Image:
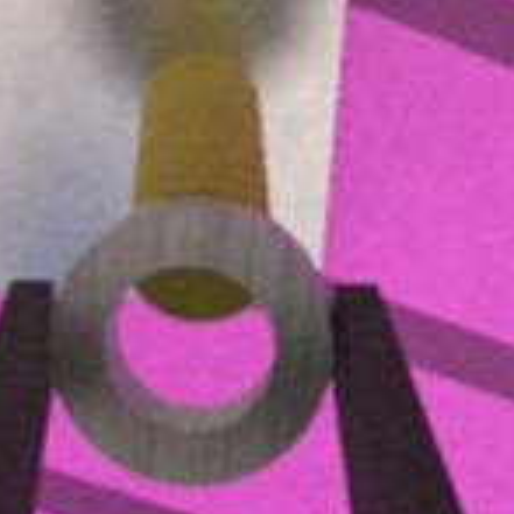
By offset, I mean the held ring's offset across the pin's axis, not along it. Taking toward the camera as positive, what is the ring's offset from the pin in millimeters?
-7.4 mm
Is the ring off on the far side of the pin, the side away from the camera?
Yes
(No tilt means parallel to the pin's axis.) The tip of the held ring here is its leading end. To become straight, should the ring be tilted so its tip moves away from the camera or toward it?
It should be tilted so its tip moves toward the camera.
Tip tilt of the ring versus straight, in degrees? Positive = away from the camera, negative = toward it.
+17°
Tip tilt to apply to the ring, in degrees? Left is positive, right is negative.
+5°
